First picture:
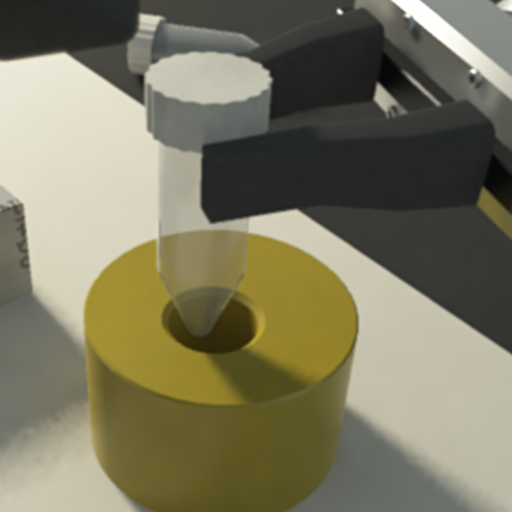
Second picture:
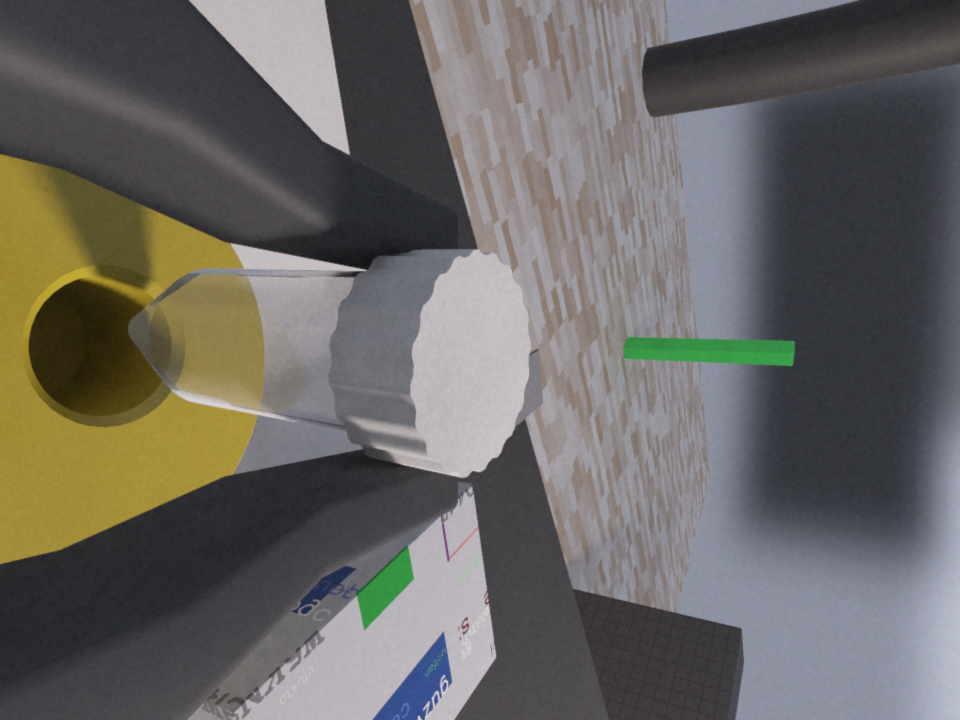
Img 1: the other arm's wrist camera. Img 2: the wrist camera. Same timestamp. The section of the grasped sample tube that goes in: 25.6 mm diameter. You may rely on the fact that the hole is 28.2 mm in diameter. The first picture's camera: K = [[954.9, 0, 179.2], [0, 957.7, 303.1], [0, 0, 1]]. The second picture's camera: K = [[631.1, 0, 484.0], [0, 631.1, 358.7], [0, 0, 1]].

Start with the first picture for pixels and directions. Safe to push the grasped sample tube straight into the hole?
Not yet. Tilt the grasped sample tube's back end 2.7 degrees to the near side, pivoting on its tip. Shift the grasped sample tube 4.2 mm right and 5.7 mm to the far side. Then push it straight in.
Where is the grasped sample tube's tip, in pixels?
(199, 329)
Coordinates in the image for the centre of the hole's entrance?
(213, 318)
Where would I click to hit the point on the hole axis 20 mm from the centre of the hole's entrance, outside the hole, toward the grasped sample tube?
(215, 267)
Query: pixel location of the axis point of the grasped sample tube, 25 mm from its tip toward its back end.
(201, 261)
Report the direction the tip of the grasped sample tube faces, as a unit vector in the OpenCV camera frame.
[-0.02, 0.80, 0.60]
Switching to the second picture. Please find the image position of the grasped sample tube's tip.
(143, 329)
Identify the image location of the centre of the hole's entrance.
(112, 346)
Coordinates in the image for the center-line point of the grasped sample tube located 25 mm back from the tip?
(221, 337)
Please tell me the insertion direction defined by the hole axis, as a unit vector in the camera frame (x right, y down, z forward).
[-0.87, -0.04, 0.49]
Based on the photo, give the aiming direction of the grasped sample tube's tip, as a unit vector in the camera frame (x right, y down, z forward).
[-0.86, -0.09, 0.51]
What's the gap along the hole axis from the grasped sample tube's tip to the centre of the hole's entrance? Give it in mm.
0.3 mm
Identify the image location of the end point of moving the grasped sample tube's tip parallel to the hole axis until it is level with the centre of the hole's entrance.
(142, 329)
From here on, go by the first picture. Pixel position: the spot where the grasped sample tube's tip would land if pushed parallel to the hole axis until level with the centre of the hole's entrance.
(199, 330)
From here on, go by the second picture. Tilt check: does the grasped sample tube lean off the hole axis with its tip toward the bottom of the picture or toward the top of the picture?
Up
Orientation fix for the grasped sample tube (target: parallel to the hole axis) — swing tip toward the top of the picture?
No
